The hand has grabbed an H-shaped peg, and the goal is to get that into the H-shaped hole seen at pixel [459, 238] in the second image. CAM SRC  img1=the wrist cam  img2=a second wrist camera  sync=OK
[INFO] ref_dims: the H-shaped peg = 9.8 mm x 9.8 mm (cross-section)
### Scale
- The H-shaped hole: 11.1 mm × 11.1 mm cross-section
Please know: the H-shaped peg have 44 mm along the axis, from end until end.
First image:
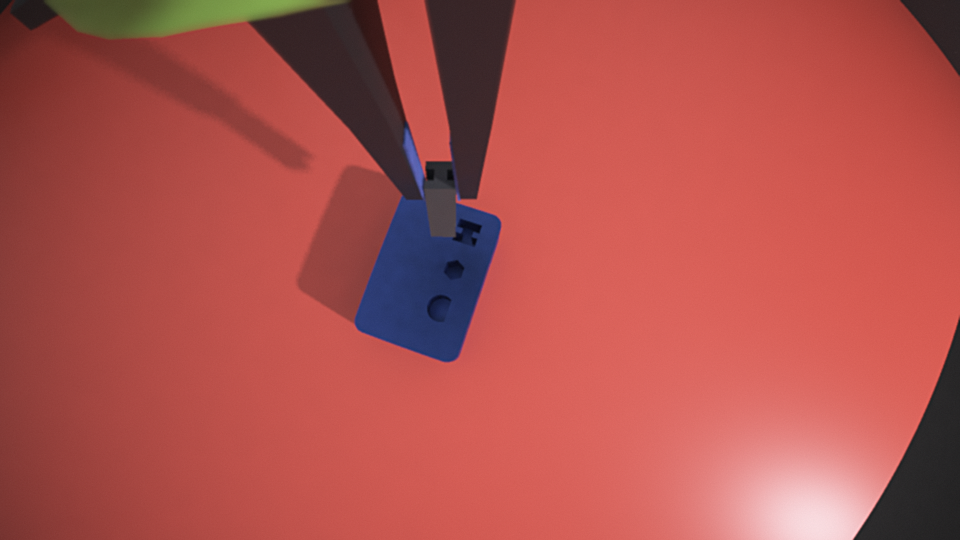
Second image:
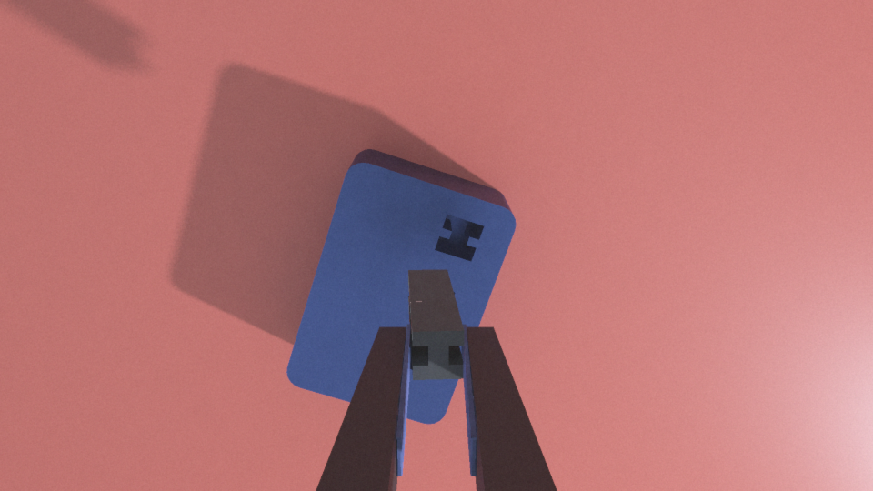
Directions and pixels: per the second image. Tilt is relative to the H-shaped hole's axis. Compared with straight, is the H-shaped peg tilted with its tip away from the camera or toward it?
It's tilted with its tip away from the camera.
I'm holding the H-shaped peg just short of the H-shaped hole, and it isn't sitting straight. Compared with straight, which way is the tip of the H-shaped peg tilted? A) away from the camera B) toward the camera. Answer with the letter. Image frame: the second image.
A
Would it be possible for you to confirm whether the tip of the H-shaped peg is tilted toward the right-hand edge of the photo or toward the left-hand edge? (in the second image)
It is tilted toward the left-hand edge.
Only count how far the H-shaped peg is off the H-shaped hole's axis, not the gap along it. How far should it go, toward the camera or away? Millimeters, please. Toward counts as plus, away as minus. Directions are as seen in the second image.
+4.3 mm
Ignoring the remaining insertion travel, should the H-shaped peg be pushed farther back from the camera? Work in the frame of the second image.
No.
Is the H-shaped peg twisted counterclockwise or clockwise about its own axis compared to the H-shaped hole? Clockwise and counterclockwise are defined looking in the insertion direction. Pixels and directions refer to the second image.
Counterclockwise
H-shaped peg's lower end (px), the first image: [443, 225]
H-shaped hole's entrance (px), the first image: [467, 232]
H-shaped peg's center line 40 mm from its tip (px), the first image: [440, 180]
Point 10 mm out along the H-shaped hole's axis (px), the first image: [466, 226]
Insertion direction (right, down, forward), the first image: [-0.02, 0.20, 0.98]
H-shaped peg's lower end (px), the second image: [427, 288]
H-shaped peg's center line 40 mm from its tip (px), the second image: [437, 347]
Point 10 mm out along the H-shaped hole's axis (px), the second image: [461, 248]
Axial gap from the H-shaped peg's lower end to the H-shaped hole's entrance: 27.8 mm
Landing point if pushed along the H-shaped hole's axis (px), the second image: [427, 255]
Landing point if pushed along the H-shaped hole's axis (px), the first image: [447, 243]
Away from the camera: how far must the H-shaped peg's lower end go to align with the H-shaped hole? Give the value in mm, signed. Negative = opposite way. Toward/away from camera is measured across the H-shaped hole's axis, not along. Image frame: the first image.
3.9
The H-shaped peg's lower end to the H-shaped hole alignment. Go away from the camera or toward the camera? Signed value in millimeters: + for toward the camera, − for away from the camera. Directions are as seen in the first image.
-3.9
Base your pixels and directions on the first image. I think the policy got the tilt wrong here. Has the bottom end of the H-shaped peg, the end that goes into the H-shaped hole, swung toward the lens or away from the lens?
toward
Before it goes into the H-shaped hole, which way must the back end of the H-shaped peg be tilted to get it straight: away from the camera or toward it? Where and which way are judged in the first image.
The back end must be tilted 3° toward the camera.
